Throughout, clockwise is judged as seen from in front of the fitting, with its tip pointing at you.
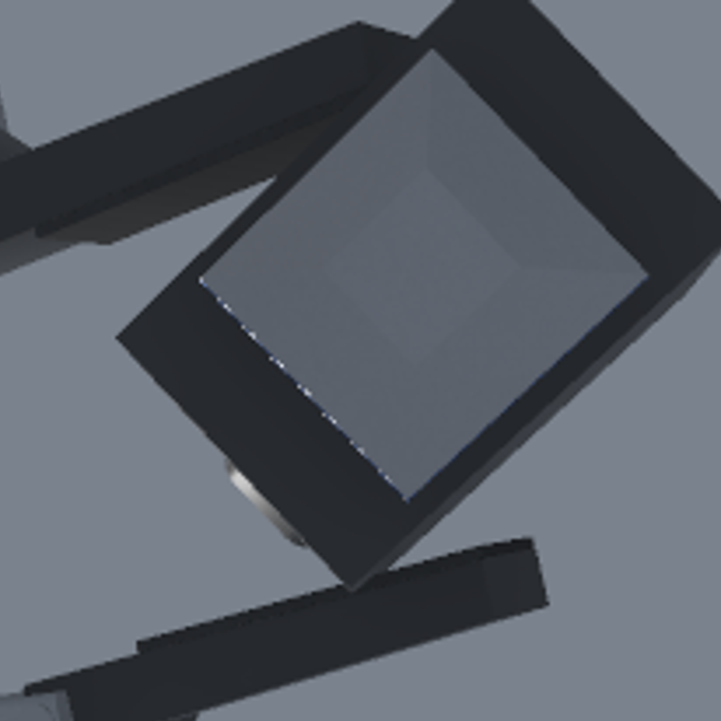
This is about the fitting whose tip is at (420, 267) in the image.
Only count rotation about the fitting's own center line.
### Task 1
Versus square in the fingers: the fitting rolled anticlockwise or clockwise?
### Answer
Anticlockwise
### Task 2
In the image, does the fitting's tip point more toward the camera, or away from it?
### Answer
Toward
